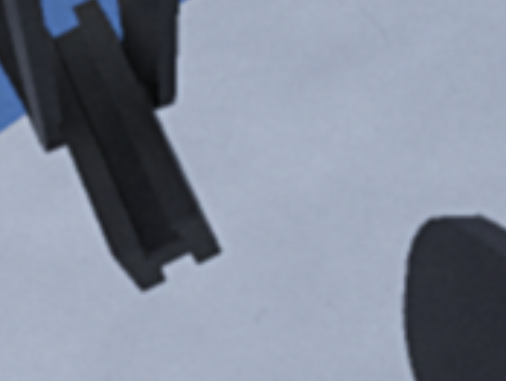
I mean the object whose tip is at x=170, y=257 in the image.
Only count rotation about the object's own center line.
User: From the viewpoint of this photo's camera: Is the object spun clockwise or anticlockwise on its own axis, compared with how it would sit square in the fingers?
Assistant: Anticlockwise
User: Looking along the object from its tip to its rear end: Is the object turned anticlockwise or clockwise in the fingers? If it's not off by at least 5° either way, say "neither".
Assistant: Anticlockwise
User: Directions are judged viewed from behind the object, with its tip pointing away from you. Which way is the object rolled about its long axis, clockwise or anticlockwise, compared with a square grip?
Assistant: Clockwise
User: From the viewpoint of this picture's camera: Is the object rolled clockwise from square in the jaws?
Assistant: No
